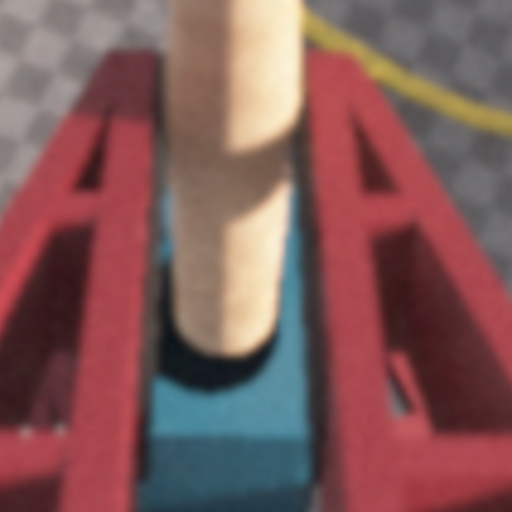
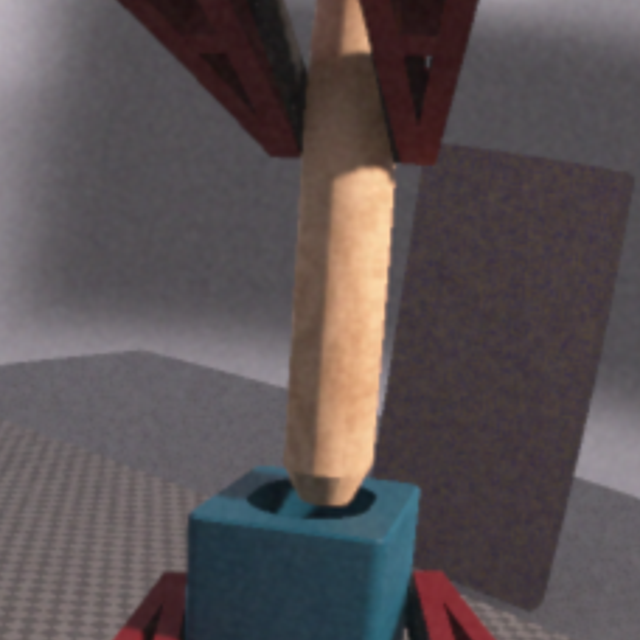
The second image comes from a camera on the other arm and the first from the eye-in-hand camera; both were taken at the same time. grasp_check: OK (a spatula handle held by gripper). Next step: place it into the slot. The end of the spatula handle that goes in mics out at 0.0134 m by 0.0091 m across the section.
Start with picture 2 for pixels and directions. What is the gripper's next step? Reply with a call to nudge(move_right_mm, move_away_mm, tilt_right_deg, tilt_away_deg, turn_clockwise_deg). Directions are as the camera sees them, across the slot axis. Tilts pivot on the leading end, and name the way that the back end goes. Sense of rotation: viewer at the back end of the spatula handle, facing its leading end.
nudge(-1.5, -0.2, 0, 0, 0)
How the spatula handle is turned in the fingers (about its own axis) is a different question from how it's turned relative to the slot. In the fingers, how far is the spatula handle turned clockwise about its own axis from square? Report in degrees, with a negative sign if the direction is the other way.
0
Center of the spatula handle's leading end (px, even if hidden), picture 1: (224, 300)
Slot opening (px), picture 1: (209, 305)
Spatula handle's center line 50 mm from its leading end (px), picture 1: (231, 54)
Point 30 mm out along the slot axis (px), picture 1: (210, 179)
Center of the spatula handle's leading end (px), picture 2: (326, 496)
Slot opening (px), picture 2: (313, 497)
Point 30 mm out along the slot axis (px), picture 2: (331, 233)
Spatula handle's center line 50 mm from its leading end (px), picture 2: (356, 55)
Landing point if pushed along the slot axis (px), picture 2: (326, 497)
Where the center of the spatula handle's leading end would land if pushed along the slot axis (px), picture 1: (224, 301)
